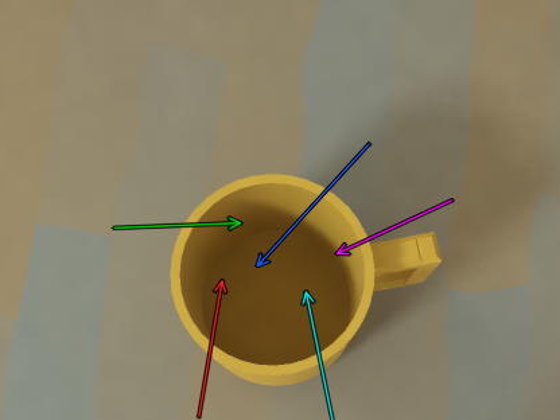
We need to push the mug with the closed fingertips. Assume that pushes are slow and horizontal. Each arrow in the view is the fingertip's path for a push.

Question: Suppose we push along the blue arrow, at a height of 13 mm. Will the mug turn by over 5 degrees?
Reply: Yes.
